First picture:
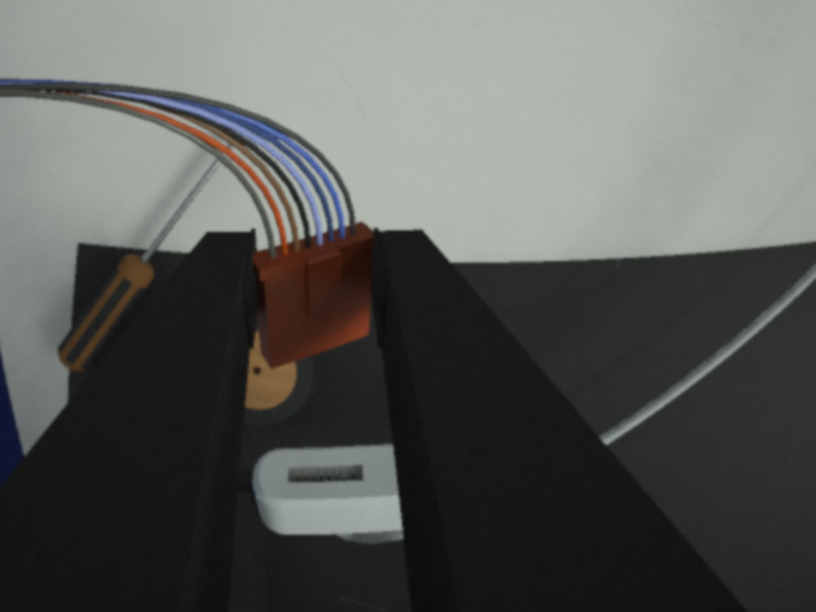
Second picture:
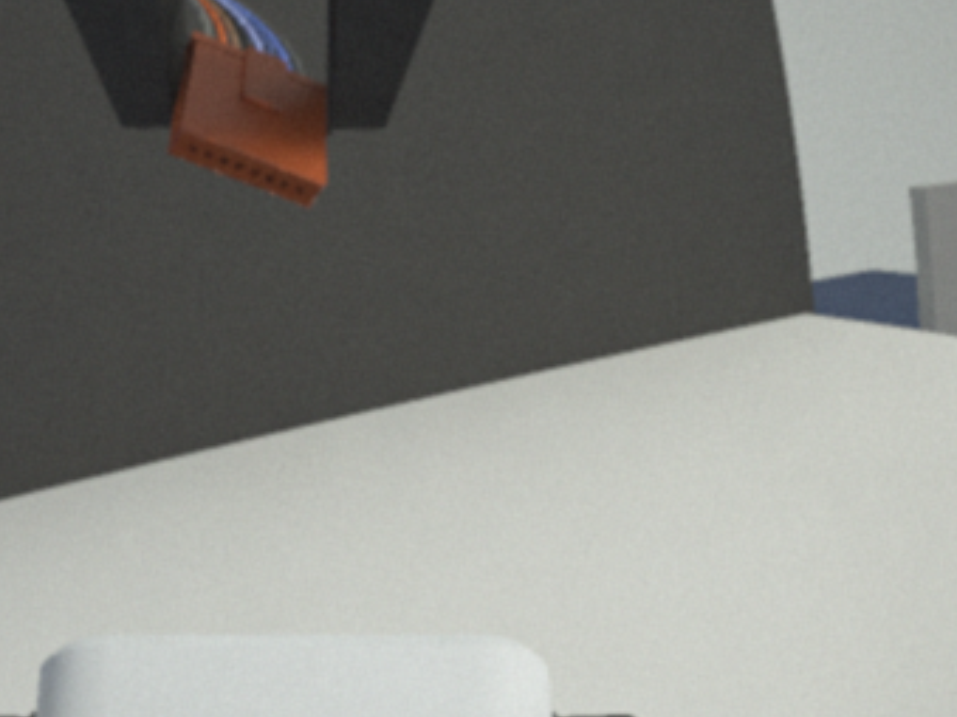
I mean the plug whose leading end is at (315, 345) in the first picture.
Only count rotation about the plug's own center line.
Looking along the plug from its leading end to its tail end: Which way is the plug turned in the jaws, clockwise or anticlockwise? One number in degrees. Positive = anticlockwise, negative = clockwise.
-27

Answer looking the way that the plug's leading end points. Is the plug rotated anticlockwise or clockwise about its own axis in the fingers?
Anticlockwise

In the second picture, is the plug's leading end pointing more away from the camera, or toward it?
Toward
